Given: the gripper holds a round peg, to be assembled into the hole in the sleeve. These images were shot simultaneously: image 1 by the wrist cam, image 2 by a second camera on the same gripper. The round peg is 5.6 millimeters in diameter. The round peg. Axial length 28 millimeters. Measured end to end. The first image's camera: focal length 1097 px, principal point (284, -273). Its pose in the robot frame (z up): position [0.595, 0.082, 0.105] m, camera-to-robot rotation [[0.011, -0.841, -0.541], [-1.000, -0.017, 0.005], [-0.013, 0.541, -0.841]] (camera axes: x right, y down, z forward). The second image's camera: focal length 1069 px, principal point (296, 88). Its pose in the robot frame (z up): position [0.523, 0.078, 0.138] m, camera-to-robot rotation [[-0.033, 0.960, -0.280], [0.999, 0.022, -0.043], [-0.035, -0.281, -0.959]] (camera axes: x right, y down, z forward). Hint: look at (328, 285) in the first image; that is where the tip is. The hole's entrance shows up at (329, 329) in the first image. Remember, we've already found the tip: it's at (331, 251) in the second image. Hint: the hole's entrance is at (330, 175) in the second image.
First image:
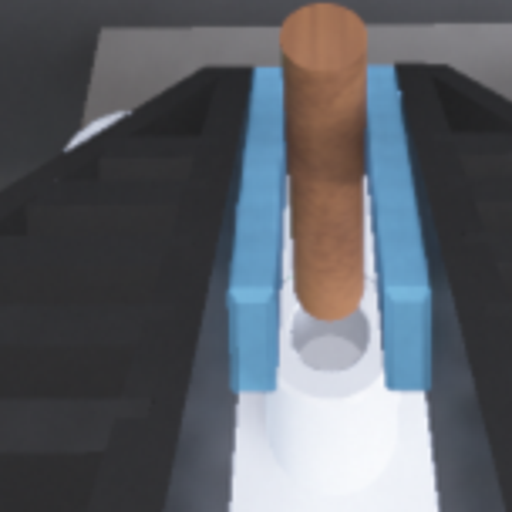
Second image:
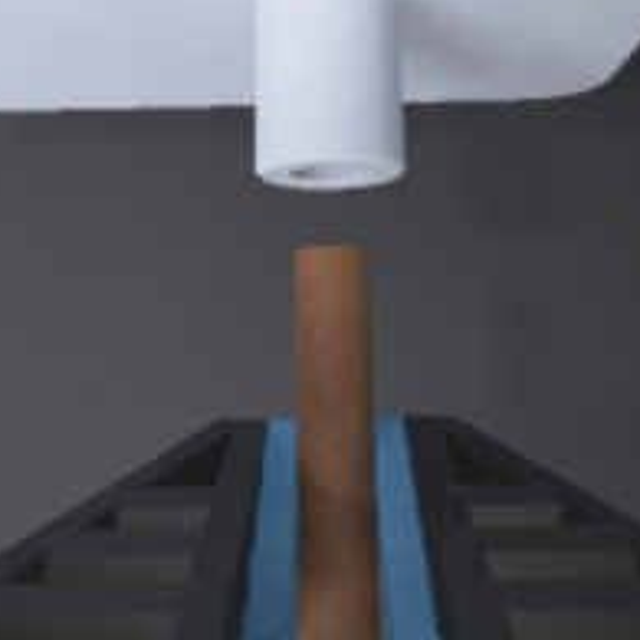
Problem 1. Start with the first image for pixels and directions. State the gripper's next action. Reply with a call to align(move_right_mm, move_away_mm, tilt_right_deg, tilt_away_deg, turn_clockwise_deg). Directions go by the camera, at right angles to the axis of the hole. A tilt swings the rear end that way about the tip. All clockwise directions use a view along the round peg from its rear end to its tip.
align(0.0, -0.3, 0, 0, 0)

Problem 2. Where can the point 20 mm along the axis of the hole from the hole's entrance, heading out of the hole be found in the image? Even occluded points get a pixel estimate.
(326, 176)

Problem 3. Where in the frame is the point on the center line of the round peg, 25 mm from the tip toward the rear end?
(324, 70)

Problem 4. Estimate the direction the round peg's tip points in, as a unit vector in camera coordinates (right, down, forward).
[0.03, 0.84, 0.54]

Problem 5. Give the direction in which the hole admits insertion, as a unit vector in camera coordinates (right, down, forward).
[0.03, 0.84, 0.54]

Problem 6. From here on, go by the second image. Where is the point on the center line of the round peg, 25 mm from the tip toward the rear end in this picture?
(339, 611)

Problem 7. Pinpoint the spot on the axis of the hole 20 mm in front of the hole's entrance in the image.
(336, 447)

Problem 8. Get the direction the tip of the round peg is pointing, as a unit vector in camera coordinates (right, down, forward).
[-0.01, -0.96, 0.28]

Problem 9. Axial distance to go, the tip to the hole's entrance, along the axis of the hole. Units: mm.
5.8 mm

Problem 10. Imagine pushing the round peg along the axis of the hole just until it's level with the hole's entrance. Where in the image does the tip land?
(330, 175)

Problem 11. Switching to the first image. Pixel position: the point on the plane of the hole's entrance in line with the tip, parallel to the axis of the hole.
(329, 326)
